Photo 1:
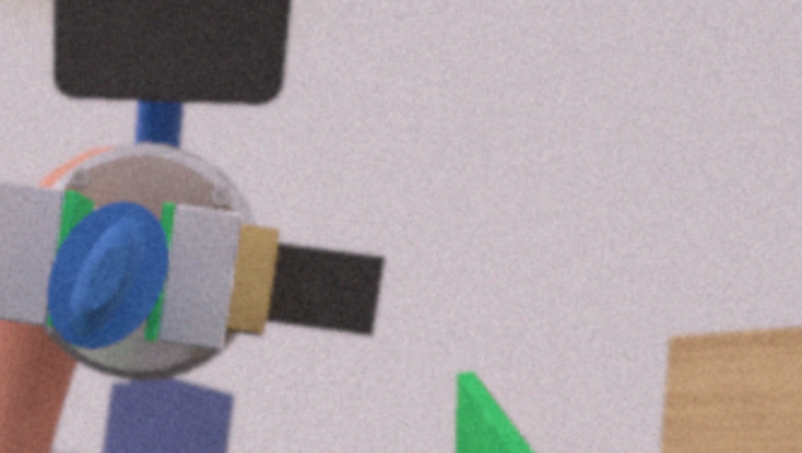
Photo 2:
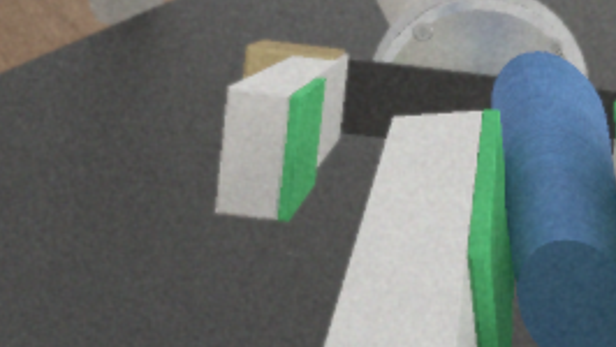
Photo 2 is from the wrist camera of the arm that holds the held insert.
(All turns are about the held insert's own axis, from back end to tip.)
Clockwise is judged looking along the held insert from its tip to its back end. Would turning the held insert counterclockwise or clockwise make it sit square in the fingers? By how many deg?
Counterclockwise, 19.0 deg

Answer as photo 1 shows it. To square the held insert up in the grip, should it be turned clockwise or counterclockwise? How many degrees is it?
Counterclockwise, 19.0 deg
